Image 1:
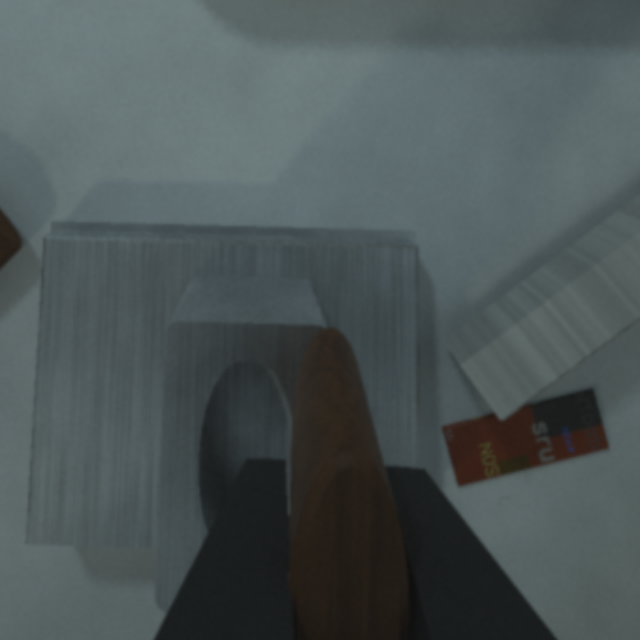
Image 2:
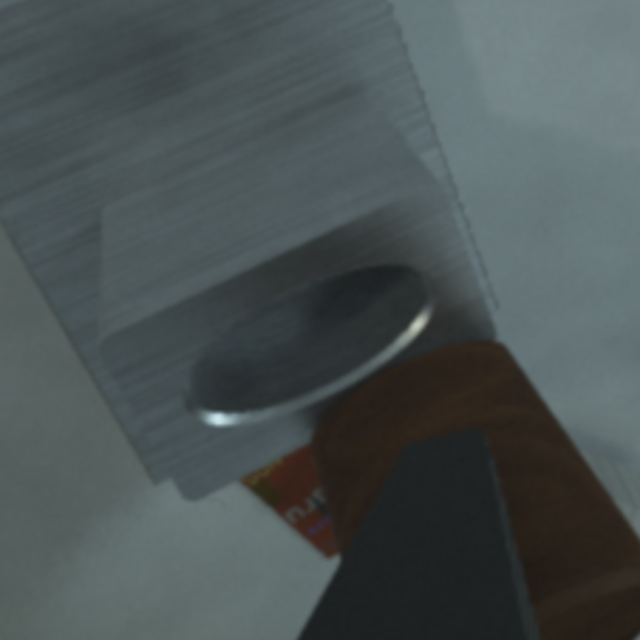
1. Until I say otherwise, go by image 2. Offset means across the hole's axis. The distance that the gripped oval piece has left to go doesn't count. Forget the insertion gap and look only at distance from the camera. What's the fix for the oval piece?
Move it toward the camera.
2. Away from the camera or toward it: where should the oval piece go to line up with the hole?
Toward it
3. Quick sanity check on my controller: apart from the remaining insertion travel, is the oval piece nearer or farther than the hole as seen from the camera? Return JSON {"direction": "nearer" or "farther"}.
{"direction": "farther"}
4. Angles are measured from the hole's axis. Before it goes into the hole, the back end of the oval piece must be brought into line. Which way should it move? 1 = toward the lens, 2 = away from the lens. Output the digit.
2
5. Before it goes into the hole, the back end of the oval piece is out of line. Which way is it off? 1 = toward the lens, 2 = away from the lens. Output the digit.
1
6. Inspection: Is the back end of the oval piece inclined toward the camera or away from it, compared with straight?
The back end is inclined 3.6° toward the camera.
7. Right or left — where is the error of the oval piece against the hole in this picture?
Right
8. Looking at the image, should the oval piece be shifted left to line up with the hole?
Yes
